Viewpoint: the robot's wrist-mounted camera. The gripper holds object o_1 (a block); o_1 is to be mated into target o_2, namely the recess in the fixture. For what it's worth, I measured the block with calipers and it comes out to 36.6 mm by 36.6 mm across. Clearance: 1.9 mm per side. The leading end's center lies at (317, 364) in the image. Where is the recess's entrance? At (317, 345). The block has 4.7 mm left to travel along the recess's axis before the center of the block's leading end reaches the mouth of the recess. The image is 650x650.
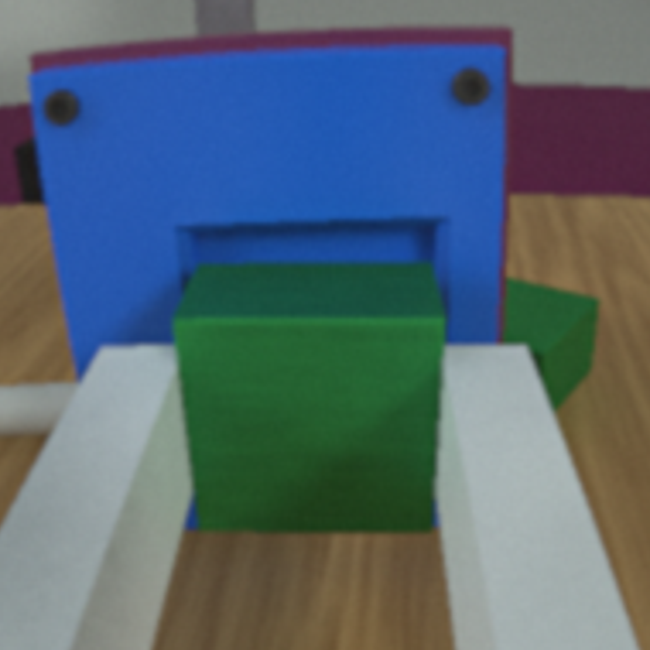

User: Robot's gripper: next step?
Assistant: It's lined up and straight, so guide it straight in.

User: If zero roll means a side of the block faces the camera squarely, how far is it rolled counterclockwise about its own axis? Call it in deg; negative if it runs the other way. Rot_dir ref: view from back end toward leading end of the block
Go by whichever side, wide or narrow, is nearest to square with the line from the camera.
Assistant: 6

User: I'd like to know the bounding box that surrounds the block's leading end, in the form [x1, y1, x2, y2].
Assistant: [201, 263, 428, 453]

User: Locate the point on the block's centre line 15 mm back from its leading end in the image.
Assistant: (313, 411)

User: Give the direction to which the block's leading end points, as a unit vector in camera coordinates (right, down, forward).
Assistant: [0.03, -0.44, 0.90]

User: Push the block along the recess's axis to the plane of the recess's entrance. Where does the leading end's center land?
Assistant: (318, 351)

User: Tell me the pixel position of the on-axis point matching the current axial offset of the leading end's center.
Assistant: (316, 358)
